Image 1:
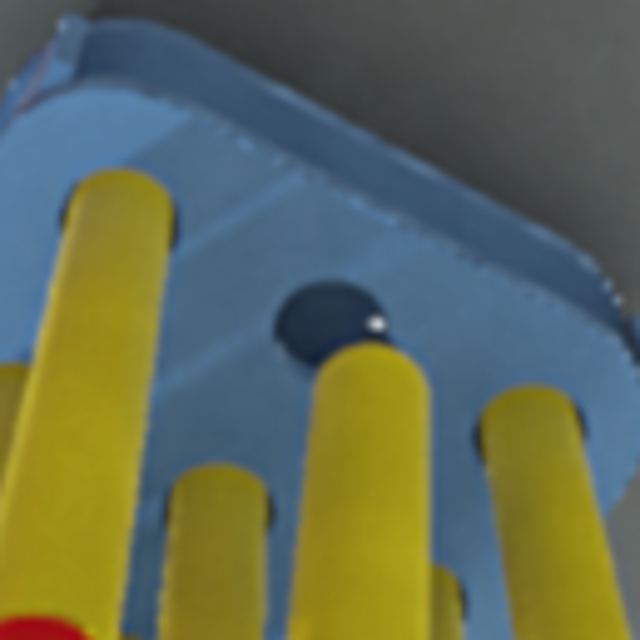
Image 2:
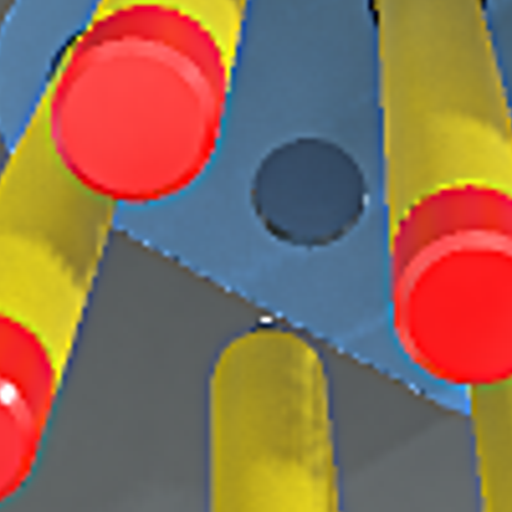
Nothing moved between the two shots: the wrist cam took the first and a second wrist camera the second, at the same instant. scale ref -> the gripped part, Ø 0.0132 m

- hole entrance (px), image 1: (330, 332)
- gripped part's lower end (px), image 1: (375, 324)
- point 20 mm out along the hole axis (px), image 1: (332, 400)
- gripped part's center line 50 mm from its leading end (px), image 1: (363, 529)
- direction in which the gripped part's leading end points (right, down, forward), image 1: [0.03, -0.48, 0.88]
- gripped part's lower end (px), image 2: (265, 322)
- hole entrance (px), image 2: (309, 193)
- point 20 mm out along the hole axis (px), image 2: (306, 240)
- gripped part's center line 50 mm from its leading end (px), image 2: (274, 488)
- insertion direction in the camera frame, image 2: [0.01, -0.37, 0.93]
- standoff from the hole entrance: 20.8 mm
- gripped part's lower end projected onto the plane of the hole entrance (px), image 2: (271, 268)
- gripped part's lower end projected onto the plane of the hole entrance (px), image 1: (370, 257)
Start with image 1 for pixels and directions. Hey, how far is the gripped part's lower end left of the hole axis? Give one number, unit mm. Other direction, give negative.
-5.6
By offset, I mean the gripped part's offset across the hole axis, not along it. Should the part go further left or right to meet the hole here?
left
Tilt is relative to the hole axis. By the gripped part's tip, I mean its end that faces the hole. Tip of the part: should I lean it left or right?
Left.
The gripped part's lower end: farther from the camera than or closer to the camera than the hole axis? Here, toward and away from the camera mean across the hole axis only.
closer
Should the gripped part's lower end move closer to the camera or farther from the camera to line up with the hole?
farther
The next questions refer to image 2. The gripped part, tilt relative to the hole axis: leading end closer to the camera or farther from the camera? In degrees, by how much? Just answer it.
0°
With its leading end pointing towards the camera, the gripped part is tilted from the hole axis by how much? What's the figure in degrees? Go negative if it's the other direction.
0
